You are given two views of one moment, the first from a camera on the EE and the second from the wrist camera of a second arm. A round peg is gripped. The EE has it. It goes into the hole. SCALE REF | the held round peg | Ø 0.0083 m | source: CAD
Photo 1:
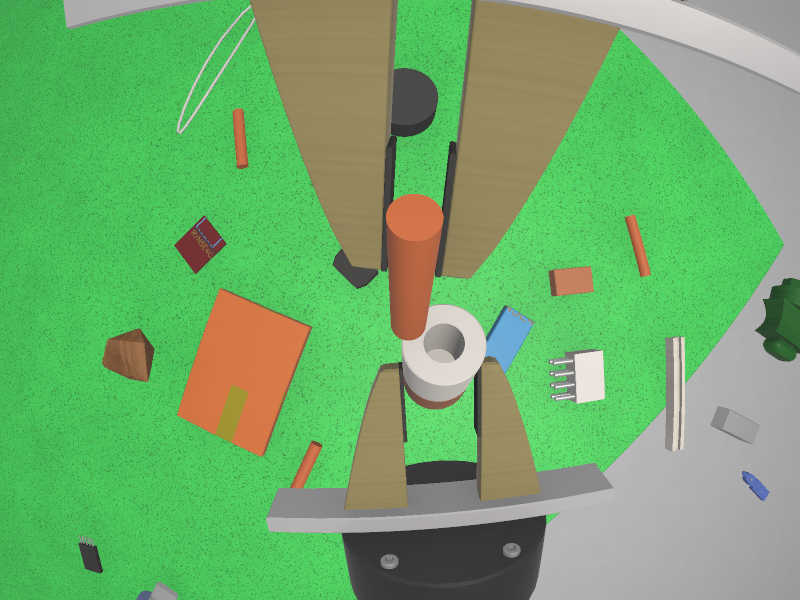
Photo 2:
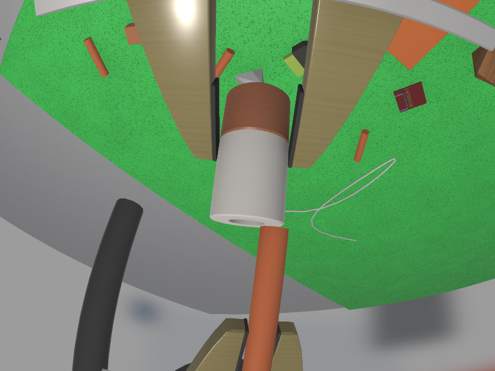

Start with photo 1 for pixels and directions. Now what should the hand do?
Move the round peg 9 mm right and 4 mm towards the camera. Then guide it straight in.
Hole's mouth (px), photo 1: (444, 343)
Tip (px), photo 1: (408, 323)
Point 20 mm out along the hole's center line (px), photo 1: (452, 312)
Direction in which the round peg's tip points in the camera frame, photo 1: [0.00, 0.39, 0.92]
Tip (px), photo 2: (274, 228)
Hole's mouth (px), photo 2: (246, 222)
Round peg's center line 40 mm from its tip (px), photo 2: (257, 361)
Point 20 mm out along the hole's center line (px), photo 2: (239, 296)
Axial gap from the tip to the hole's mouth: 0 mm
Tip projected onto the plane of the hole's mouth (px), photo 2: (274, 227)
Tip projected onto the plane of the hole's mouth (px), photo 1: (408, 324)
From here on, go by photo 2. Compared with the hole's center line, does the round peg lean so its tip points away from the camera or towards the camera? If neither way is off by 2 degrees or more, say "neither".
neither
